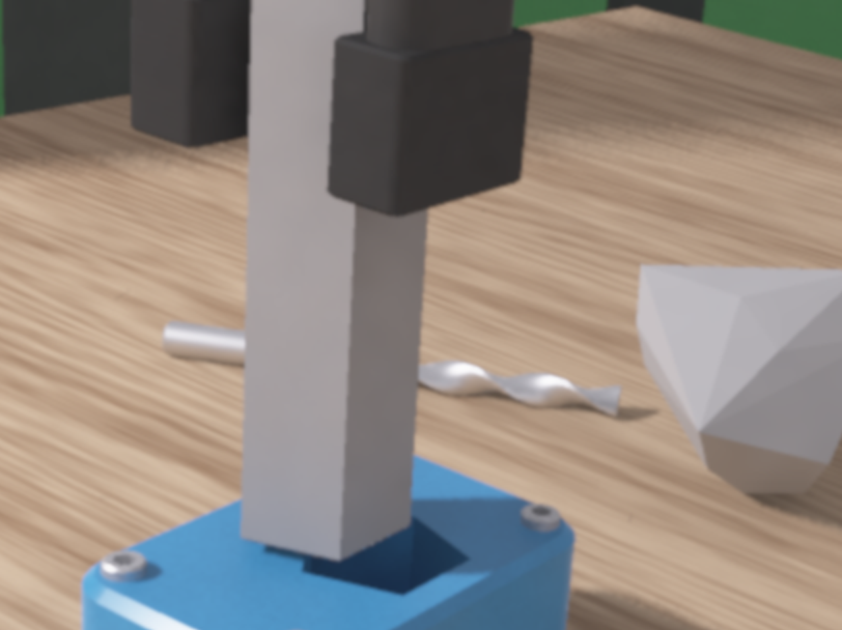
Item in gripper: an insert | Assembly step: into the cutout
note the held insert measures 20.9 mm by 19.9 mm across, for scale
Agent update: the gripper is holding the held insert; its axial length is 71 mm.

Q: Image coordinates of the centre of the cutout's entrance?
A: (381, 552)

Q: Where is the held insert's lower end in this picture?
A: (321, 522)

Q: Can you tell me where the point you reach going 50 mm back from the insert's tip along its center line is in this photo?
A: (335, 134)

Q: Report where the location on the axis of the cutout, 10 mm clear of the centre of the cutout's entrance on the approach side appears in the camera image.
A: (385, 479)

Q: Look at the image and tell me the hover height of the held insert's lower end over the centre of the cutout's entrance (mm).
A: 1.7 mm

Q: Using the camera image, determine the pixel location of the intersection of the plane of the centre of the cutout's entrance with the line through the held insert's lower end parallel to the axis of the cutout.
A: (320, 534)

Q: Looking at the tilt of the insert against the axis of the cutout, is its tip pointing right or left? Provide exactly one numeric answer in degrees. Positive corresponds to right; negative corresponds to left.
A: +1

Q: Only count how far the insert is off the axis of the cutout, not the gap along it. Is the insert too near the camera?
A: No

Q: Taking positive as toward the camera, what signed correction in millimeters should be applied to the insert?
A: +4.1 mm
